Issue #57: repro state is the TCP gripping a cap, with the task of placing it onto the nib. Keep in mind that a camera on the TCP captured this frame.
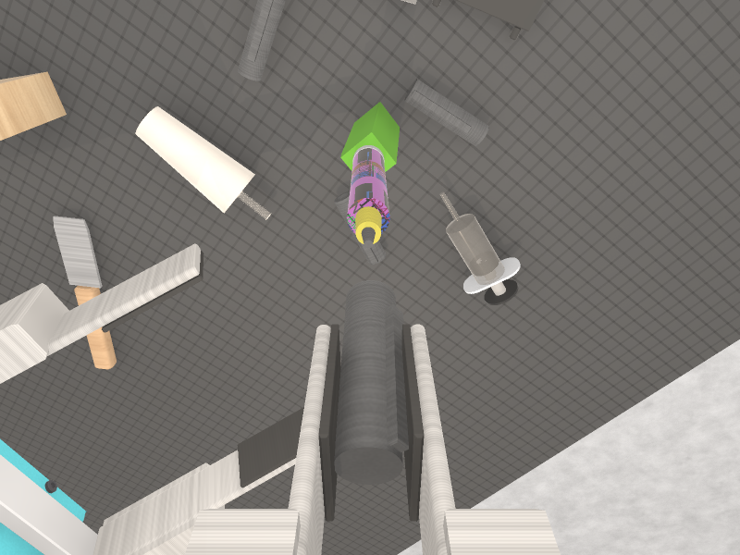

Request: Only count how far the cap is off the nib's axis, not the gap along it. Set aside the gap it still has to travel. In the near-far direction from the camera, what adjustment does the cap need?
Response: Move it nearer the camera.

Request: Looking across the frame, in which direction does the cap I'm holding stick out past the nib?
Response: To the right.

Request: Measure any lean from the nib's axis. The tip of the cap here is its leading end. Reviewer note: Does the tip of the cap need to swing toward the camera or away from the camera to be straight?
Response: The tip needs to swing 11° away from the camera.

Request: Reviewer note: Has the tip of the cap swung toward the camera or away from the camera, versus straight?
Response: The tip has swung 11° toward the camera.

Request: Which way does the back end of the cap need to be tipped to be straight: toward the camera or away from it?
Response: The back end needs to be tipped toward the camera.
